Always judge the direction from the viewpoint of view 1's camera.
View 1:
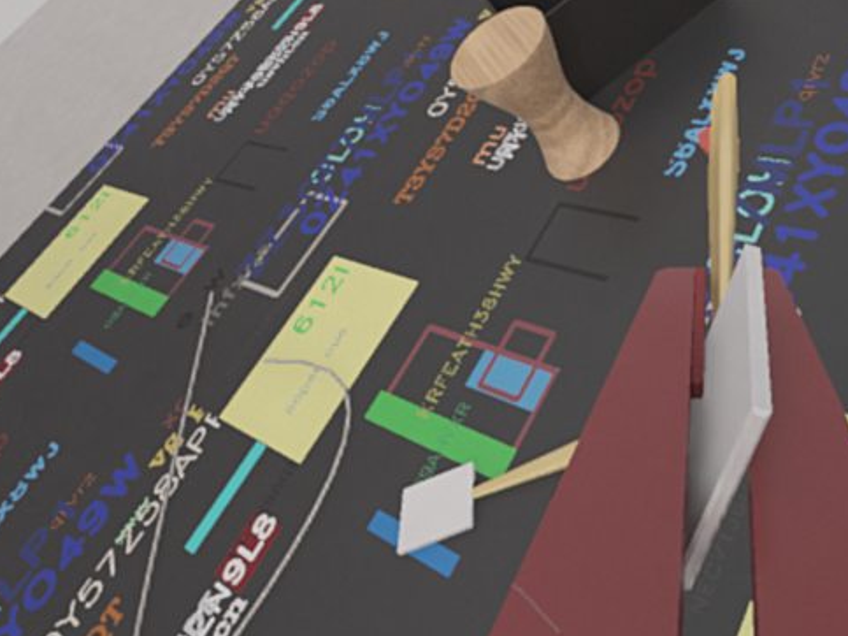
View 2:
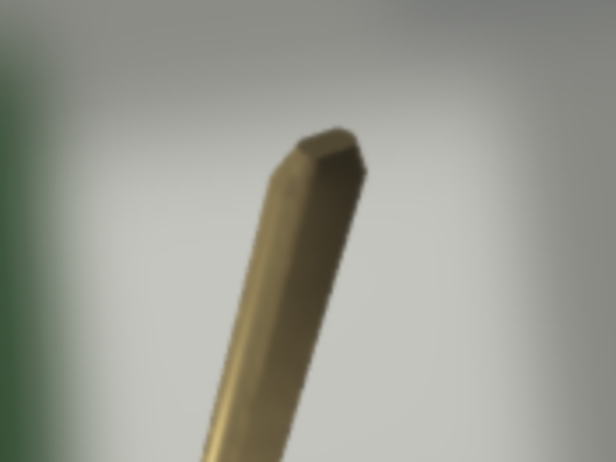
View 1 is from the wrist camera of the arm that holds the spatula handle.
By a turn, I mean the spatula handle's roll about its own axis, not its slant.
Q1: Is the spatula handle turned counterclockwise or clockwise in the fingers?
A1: clockwise
